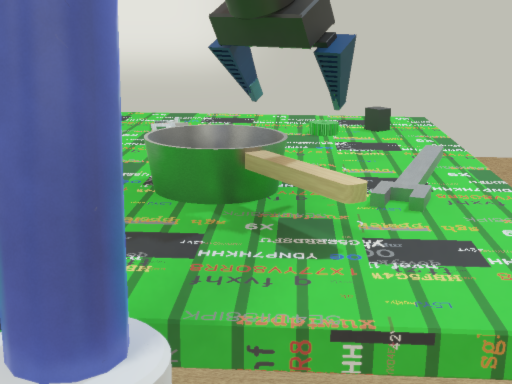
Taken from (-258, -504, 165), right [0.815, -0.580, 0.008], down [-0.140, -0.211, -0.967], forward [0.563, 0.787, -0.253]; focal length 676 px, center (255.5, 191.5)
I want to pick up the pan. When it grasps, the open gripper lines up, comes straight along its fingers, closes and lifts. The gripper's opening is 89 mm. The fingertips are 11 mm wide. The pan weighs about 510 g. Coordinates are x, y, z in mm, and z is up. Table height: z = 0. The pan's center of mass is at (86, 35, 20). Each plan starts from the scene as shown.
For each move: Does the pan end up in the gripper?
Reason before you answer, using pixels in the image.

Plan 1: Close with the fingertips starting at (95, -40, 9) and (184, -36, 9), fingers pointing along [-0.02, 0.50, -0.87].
Open fingertips: (274, 196) and (345, 182)
Their height above the table: 9 mm
Way in: a finger hits the pan at (295, 159).
Answer: No

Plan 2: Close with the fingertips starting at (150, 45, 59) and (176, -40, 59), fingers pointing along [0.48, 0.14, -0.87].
Open fingertips: (269, 123) and (345, 132)
Their height above the table: 59 mm
Way in: clear.
Between the pads: nothing. They close 5 mm short of it.
Answer: No
